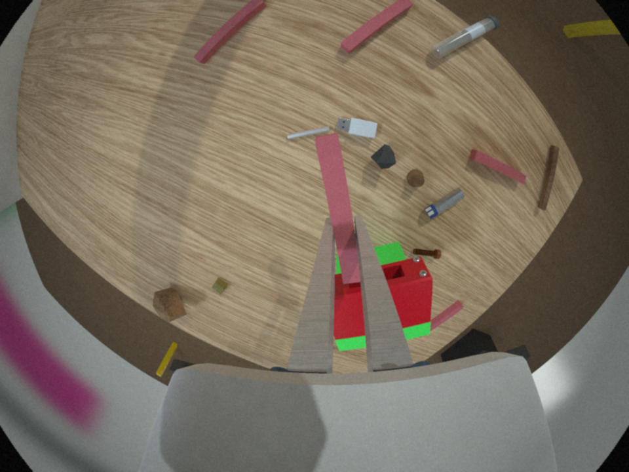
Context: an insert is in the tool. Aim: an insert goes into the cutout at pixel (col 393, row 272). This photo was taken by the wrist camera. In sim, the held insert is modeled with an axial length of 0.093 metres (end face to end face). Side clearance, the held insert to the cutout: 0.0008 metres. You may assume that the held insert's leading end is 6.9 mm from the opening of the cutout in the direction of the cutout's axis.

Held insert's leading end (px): [352, 278]
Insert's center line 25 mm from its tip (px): [347, 247]
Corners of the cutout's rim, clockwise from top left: [382, 268], [400, 264], [405, 276], [386, 280]
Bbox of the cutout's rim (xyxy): [382, 264, 405, 280]
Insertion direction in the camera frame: [0.29, 0.85, 0.44]
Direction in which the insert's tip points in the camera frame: [0.21, 0.86, 0.46]
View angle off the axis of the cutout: 50°
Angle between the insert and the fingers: 95°
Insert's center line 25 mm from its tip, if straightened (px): [344, 248]
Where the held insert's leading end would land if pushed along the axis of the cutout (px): [353, 285]
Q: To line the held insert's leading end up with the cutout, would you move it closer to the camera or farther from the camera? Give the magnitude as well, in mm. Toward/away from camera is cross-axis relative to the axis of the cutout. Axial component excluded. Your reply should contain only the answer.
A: 5.4 mm farther
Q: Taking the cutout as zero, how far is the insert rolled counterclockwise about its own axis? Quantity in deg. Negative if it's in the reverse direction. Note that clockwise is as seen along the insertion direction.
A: -1
